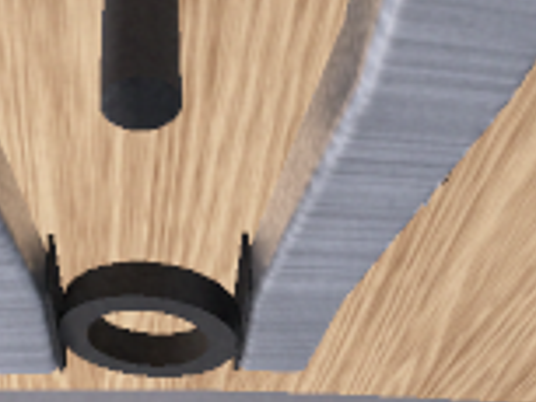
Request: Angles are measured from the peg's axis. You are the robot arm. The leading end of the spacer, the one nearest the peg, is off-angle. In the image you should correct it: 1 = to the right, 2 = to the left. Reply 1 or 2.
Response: 2
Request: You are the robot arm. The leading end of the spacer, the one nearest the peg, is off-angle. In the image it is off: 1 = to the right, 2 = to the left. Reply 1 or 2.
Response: 1
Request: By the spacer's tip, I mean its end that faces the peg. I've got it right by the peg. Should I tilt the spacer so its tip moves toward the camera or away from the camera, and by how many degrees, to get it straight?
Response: Tip away from the camera, 3.0°
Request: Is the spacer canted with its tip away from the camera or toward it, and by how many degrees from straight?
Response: Tip toward the camera, 3.0°
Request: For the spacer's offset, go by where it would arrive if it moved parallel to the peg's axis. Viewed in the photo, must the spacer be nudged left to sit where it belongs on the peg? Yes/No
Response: Yes
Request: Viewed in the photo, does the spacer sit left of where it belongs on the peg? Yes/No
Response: No
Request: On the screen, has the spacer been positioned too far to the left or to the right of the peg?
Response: It has been positioned too far to the right.
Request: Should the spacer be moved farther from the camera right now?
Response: No
